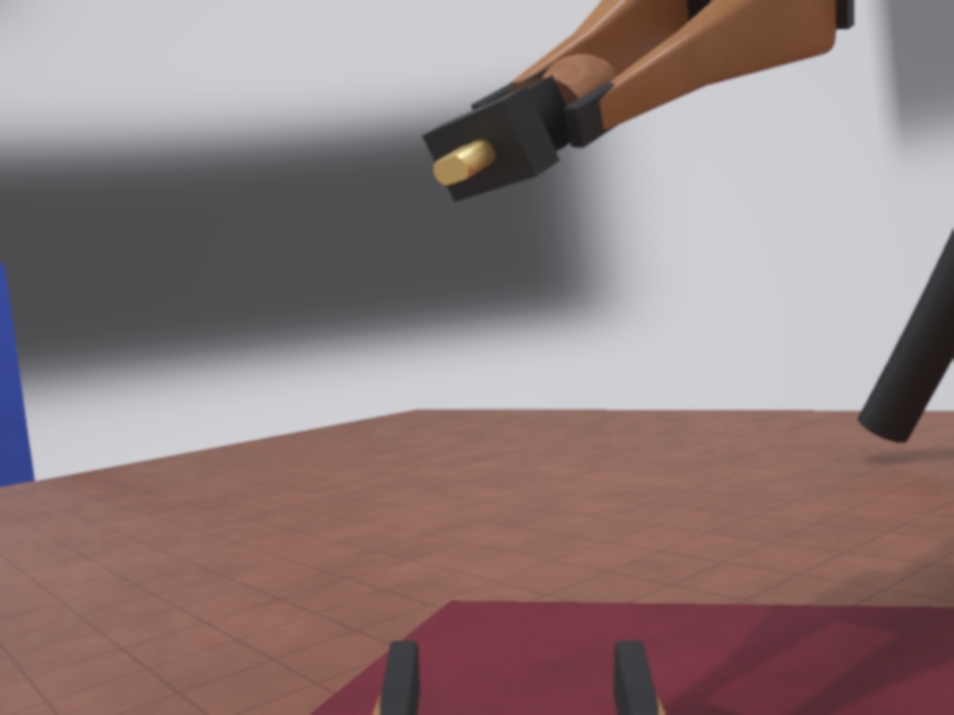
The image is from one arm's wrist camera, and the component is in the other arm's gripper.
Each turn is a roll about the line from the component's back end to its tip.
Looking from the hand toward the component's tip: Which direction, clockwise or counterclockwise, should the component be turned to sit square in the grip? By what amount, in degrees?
counterclockwise, 18 degrees
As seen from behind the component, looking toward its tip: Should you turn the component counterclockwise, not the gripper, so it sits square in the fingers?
yes
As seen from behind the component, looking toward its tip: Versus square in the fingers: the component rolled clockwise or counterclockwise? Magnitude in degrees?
clockwise, 18 degrees
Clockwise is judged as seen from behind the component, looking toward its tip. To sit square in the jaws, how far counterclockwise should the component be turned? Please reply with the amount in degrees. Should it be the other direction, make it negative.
18
